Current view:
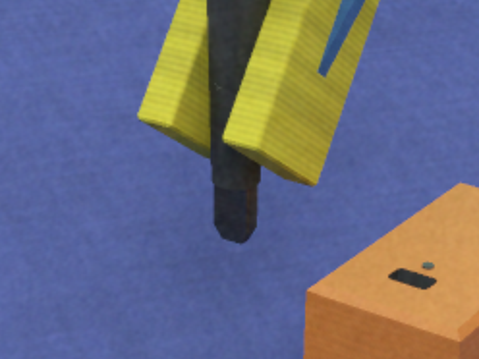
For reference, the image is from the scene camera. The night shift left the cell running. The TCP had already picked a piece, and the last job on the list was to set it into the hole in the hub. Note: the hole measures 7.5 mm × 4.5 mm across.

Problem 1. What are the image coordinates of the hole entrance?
x=412, y=278
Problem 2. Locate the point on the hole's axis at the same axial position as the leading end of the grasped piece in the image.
x=412, y=276
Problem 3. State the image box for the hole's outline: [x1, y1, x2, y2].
[385, 267, 439, 290]
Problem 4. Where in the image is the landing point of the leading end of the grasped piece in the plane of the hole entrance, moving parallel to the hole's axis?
x=234, y=240
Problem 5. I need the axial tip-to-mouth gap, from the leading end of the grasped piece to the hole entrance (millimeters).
0.3 mm
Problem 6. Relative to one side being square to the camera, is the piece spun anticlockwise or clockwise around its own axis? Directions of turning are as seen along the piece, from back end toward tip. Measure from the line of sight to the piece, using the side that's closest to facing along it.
Clockwise
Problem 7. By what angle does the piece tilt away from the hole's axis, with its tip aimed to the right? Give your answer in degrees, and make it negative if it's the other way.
0
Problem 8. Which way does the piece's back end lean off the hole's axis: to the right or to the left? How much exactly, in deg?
0°
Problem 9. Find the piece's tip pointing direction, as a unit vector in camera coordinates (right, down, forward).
[-0.05, 0.93, 0.36]
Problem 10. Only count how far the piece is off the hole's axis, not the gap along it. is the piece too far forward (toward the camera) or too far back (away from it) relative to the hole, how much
too far back, 11.3 mm
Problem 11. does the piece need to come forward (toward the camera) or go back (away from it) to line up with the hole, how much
forward, 11.3 mm
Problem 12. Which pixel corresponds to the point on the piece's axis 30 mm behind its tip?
x=237, y=67
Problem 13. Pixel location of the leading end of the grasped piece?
x=234, y=238
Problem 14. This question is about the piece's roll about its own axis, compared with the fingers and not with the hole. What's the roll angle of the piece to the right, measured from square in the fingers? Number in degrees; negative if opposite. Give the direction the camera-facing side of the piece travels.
0
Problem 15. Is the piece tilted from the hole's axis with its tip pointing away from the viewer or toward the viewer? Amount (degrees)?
0°
